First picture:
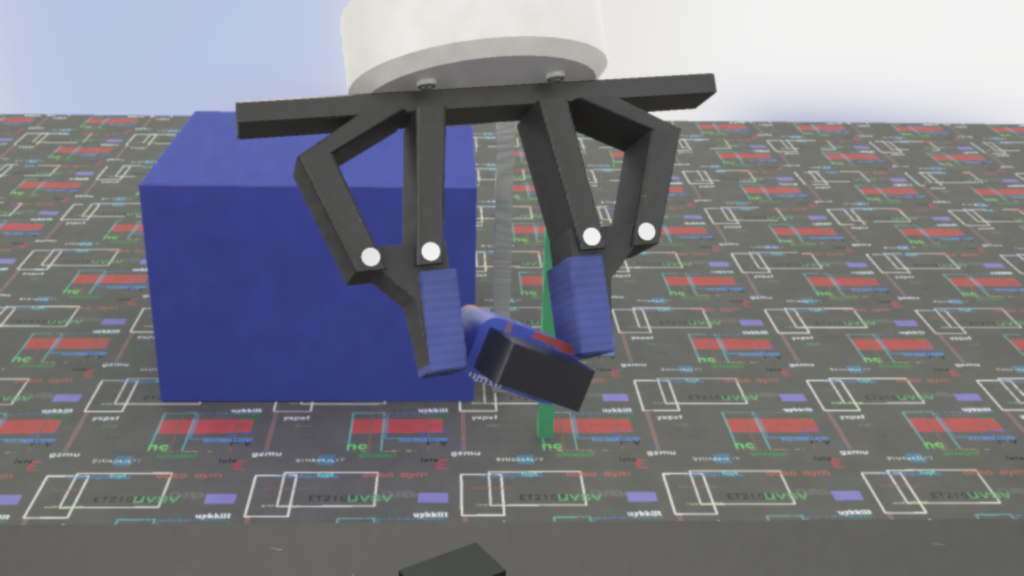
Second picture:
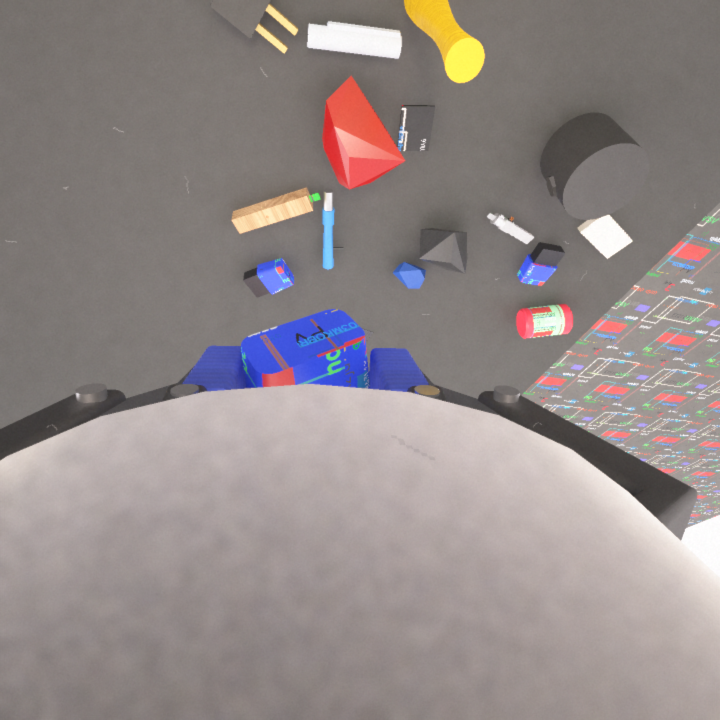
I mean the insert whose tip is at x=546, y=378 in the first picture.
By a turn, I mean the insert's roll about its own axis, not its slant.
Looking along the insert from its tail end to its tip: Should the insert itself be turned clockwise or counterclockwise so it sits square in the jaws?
Clockwise
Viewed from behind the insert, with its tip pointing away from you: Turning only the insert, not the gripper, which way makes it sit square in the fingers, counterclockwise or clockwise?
Clockwise
